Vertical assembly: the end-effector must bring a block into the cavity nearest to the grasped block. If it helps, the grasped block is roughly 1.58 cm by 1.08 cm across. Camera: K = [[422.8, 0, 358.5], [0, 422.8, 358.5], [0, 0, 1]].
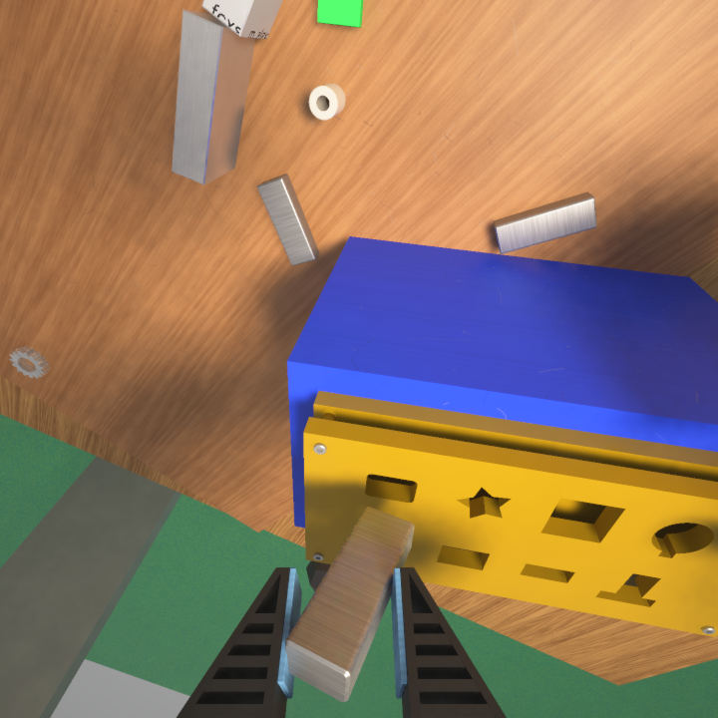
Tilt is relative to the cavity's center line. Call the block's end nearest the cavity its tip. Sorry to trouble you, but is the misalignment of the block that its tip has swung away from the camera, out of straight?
Yes
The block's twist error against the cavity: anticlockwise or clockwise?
The twist error is anticlockwise.
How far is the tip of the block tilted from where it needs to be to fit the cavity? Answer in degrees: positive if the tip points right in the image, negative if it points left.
+15.5°
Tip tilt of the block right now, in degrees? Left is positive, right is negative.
-15.5°
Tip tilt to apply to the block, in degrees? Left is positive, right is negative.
+15.5°
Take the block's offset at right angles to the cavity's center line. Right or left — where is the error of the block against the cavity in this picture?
Right
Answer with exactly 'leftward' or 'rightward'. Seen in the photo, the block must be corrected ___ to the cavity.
leftward
